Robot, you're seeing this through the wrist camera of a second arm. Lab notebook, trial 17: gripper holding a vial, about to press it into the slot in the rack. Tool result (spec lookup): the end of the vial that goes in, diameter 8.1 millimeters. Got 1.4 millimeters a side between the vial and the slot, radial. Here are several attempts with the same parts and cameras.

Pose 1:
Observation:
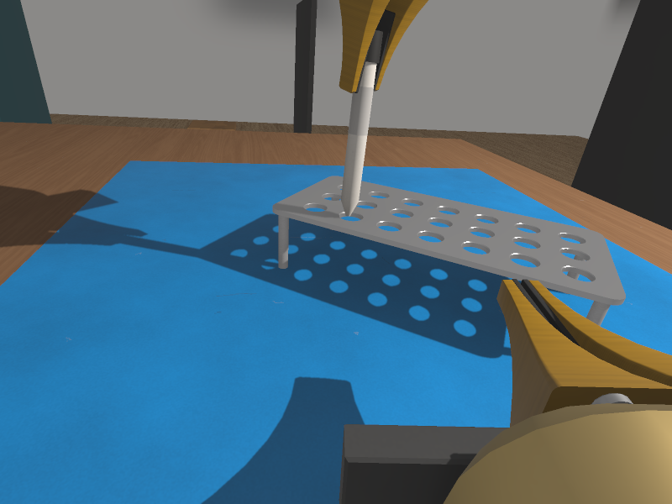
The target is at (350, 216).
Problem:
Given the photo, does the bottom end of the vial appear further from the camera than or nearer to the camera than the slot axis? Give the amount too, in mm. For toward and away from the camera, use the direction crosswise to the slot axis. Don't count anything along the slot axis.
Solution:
2.1 mm nearer

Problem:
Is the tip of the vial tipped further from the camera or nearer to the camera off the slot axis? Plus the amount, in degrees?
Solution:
1.7° nearer

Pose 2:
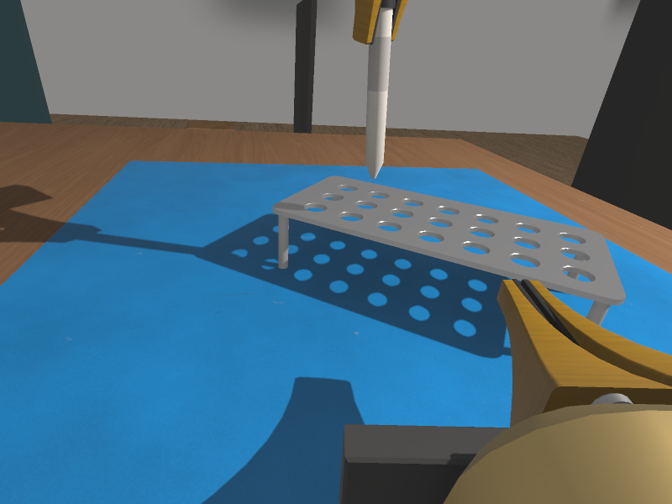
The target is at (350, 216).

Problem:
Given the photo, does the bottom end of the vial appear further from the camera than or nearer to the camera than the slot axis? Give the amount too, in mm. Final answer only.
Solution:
1.2 mm further

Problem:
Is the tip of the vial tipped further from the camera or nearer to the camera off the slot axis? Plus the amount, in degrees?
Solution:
5.4° further

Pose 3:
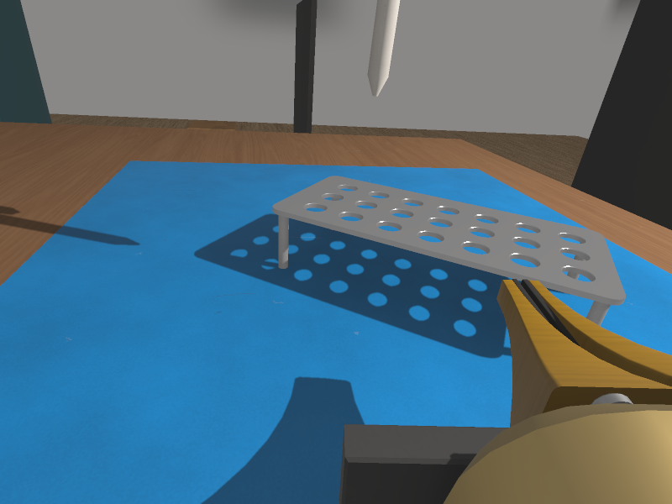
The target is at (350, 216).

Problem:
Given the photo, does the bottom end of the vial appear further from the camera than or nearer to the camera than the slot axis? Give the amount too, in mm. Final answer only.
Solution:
3.3 mm nearer

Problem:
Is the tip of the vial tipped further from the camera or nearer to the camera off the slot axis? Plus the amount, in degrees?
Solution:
2.3° nearer

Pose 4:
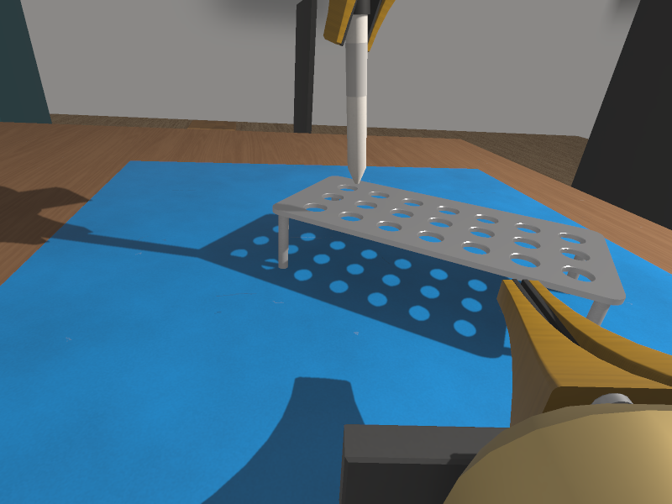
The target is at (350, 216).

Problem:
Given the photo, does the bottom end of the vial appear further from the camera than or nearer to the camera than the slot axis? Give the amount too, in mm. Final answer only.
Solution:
0.7 mm nearer

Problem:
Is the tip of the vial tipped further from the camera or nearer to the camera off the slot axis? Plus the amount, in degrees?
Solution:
4.3° further

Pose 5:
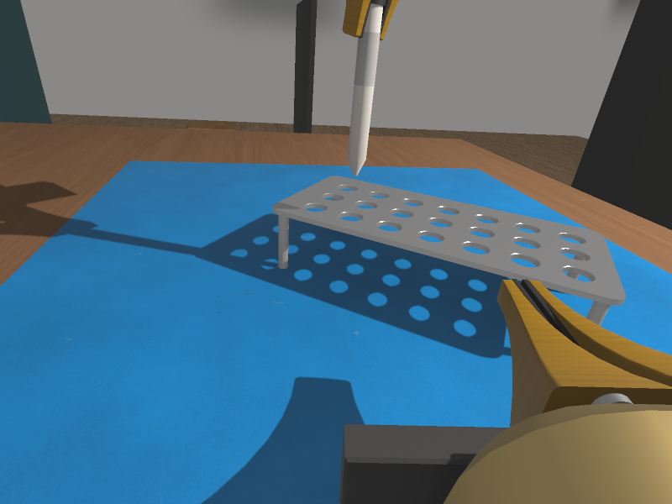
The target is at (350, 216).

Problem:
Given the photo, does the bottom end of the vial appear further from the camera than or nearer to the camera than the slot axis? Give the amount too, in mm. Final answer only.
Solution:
0.0 mm

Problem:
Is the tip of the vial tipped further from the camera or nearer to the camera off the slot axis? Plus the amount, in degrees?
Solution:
0.0°

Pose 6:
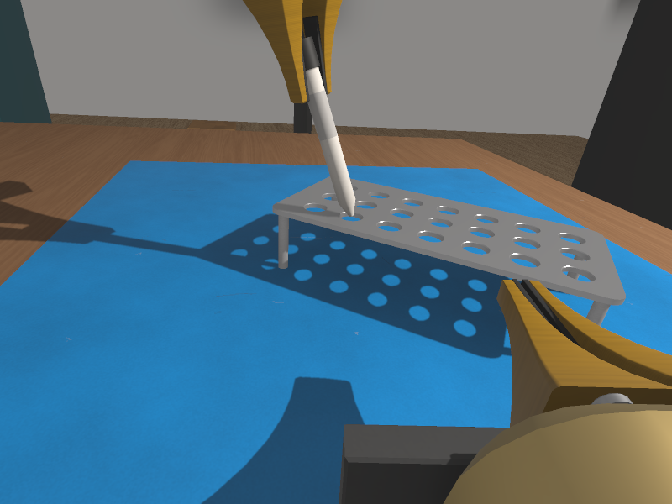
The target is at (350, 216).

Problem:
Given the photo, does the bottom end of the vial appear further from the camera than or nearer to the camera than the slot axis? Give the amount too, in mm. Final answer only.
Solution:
0.6 mm nearer

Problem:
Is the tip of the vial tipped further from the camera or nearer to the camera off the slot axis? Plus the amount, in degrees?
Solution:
1.1° nearer
